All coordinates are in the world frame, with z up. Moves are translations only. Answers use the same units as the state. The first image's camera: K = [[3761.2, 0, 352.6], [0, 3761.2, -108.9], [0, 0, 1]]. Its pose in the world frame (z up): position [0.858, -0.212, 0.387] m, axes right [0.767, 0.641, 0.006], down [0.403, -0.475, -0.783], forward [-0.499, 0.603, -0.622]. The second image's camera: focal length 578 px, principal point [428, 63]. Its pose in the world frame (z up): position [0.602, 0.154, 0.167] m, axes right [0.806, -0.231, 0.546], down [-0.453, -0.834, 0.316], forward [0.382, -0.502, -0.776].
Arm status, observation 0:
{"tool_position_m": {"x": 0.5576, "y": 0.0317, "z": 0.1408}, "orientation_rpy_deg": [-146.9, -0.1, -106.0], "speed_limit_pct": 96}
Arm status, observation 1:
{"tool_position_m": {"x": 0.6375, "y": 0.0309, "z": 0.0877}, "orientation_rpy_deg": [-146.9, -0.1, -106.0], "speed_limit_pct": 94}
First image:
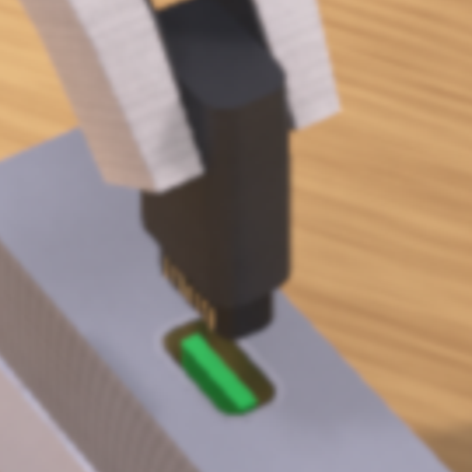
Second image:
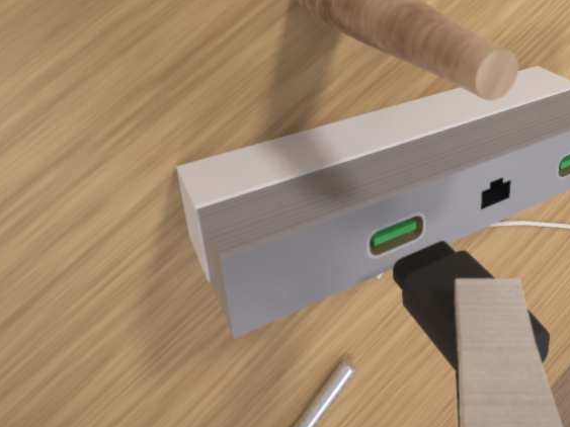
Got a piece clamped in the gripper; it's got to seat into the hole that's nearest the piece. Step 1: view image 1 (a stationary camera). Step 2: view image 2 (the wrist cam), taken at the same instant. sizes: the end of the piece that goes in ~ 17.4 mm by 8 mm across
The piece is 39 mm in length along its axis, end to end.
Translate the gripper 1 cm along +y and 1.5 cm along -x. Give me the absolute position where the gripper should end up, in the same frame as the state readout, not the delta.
{"x": 0.6225, "y": 0.0409, "z": 0.0877}
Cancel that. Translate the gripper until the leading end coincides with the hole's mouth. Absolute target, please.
{"x": 0.6376, "y": 0.0309, "z": 0.0751}
